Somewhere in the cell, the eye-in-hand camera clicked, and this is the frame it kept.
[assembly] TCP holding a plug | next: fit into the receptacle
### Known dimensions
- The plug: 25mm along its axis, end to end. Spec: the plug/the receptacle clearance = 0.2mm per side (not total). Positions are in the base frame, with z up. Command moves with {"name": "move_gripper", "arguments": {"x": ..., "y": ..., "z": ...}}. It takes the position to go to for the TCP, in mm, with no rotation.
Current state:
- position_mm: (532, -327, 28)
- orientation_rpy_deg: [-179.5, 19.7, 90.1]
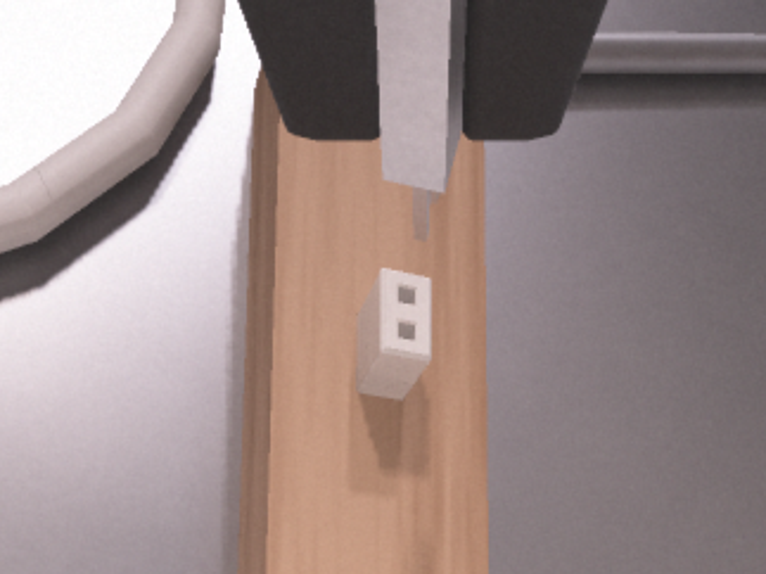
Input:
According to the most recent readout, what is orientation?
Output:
[-179.5, 19.7, 90.1]

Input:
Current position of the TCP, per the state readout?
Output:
(532, -327, 28)

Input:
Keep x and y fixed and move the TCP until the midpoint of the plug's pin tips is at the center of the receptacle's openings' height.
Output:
{"name": "move_gripper", "arguments": {"x": 532, "y": -327, "z": 16}}

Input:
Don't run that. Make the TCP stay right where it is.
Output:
{"name": "move_gripper", "arguments": {"x": 532, "y": -327, "z": 28}}
